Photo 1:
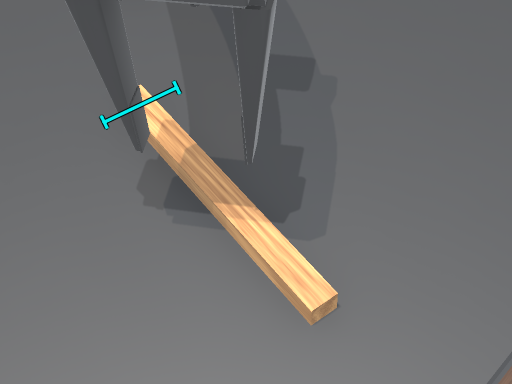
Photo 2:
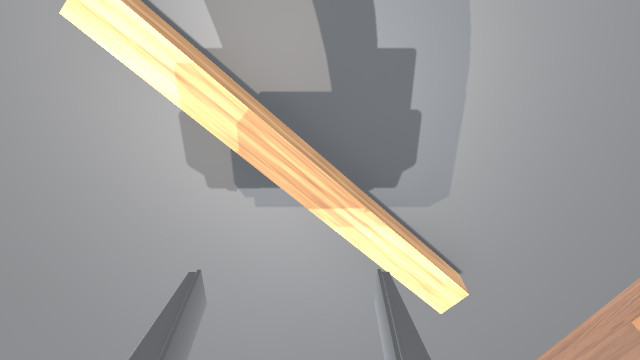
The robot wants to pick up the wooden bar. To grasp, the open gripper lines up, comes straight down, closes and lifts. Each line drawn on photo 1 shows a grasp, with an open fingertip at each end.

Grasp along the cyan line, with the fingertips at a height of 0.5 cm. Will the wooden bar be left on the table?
No
